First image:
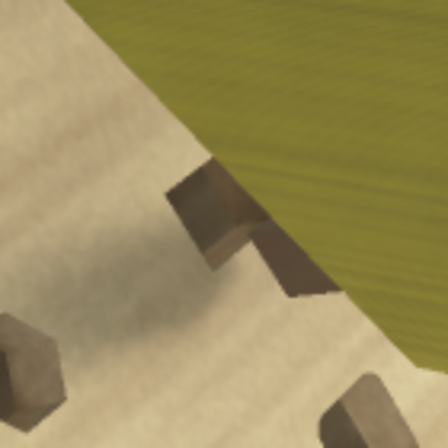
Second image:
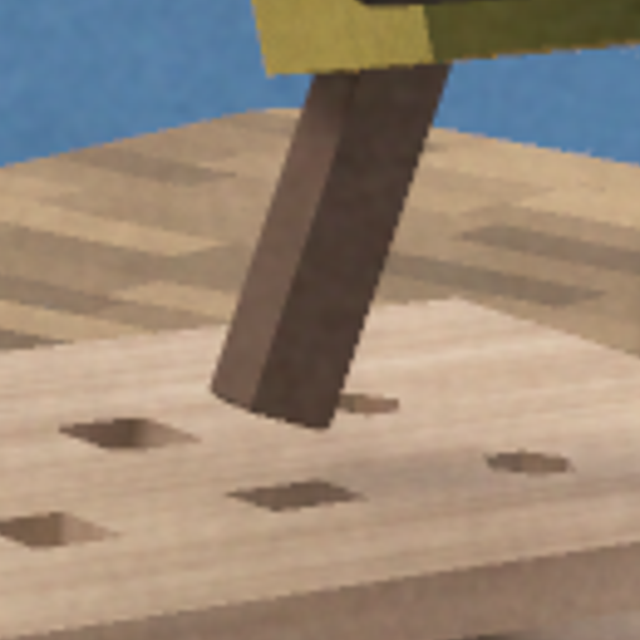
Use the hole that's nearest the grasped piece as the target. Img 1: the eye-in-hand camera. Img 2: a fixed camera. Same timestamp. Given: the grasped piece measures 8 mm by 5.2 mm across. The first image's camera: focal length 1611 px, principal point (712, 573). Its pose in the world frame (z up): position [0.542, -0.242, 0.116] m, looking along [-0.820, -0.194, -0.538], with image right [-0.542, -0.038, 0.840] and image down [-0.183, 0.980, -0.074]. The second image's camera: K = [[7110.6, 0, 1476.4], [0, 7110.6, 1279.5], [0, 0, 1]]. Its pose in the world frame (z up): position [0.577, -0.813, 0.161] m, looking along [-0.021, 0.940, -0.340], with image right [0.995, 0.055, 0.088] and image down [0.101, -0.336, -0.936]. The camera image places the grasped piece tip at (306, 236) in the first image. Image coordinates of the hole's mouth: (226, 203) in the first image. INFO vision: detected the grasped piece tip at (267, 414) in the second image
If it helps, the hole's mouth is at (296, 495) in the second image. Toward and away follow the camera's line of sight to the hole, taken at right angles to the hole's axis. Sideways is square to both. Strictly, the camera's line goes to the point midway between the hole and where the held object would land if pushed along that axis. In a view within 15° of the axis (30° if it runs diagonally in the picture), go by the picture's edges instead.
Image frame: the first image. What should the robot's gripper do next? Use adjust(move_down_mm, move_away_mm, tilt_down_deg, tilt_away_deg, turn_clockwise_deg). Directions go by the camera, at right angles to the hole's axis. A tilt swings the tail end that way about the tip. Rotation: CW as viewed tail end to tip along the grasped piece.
adjust(-3.7, -1.1, -2, 18, 0)
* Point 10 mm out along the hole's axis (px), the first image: (324, 174)
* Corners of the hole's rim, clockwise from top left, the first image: (163, 193), (240, 135), (284, 212), (213, 272)
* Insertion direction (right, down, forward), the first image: [-0.84, 0.07, 0.54]
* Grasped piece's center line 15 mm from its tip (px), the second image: (330, 226)
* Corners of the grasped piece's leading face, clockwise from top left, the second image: (215, 396), (285, 415), (319, 431), (249, 412)
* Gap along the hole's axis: 5.5 mm
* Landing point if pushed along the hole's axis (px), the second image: (265, 484)
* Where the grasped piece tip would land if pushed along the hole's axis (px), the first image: (254, 250)
